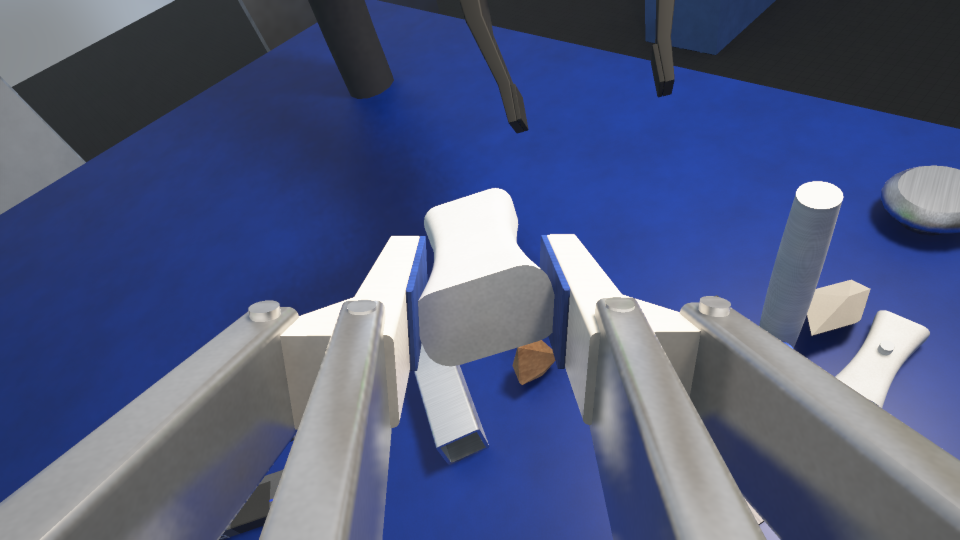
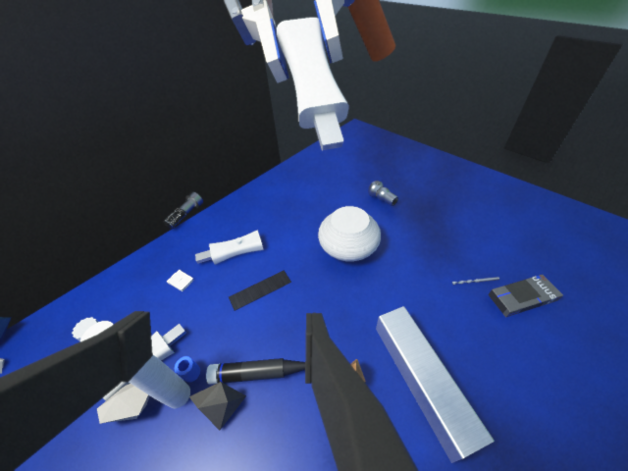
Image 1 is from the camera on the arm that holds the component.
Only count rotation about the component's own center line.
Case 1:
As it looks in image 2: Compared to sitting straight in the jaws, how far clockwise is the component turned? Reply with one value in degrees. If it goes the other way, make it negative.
17.3
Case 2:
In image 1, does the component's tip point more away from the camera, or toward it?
away
